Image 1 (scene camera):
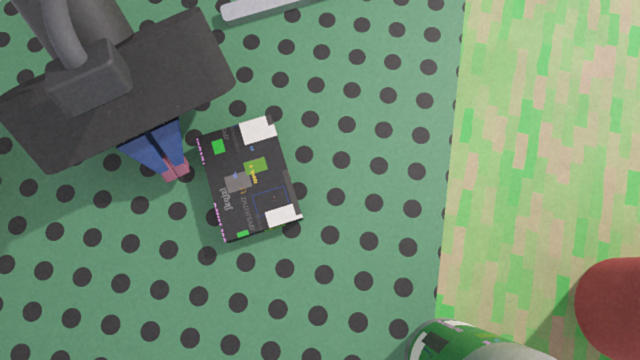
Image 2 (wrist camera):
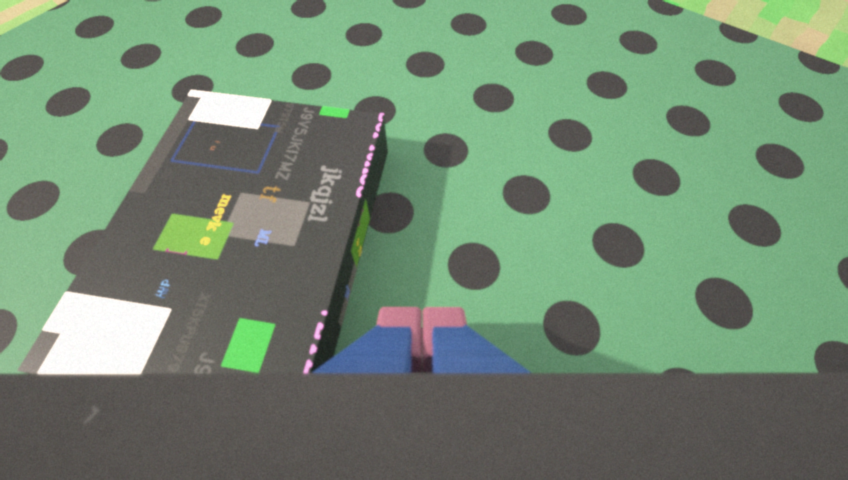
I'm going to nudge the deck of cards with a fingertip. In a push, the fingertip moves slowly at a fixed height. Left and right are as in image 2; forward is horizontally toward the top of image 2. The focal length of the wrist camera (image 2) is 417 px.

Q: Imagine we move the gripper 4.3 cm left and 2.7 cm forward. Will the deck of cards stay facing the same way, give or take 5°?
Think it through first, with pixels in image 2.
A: The push goes from [422, 341] to [272, 250].
In image 2, it goes mostly left.
The center of mass is at [244, 236]. Projected to the push's height, it's at [241, 232].
The push's line passes through the center of mass.
Pushing left, through the center of mass, slides it with almost no turn.
Answer: Yes.

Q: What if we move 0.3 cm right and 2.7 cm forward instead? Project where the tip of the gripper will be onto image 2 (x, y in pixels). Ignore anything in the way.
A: [433, 250]

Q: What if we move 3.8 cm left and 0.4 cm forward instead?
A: [277, 326]

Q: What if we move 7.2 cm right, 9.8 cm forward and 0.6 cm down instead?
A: [608, 94]

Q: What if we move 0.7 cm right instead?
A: [450, 341]

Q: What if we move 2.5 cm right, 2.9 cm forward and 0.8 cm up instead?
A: [514, 228]
